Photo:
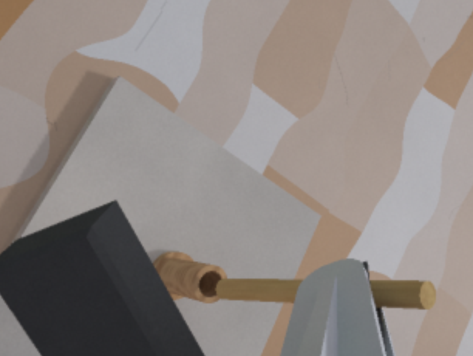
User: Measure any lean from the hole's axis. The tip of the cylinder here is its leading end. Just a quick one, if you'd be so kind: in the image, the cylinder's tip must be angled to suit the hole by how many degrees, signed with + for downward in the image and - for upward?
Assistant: -7°

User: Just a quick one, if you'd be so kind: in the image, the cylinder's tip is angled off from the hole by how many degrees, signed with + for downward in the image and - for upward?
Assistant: +7°

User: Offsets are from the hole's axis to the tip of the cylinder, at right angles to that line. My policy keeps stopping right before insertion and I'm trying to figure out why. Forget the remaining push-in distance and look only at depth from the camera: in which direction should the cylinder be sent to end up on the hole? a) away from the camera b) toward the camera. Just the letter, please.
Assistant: b

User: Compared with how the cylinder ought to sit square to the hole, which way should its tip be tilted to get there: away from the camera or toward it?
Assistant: Away from the camera
